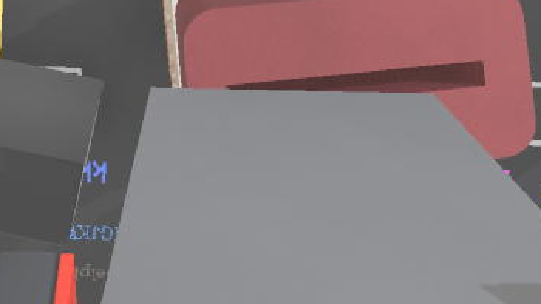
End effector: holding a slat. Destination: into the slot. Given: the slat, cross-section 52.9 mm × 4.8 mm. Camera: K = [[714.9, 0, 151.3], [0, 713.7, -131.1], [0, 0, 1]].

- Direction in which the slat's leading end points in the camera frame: [0.08, -0.03, 1.00]
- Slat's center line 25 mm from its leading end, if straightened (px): (322, 147)
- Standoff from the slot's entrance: 10.6 mm

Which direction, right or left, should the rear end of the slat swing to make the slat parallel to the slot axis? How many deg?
5° right

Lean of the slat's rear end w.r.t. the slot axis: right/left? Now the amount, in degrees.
5° left
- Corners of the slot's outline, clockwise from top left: (225, 85), (482, 60), (485, 85), (228, 111)
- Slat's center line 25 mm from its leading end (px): (308, 159)
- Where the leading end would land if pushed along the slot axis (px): (279, 88)

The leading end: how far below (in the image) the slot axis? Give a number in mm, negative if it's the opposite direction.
0.5
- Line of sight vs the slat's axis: 20°
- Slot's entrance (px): (356, 85)

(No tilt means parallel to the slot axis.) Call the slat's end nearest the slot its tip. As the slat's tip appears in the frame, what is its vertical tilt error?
Tip tilted up
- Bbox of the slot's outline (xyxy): [225, 60, 485, 111]
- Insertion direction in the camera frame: [-0.01, 0.05, 1.00]

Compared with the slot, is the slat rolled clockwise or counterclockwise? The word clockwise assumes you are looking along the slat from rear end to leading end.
Clockwise

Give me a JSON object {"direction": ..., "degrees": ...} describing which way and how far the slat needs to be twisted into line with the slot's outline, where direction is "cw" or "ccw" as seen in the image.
{"direction": "ccw", "degrees": 5}
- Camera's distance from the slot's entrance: 15.9 cm
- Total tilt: 7°
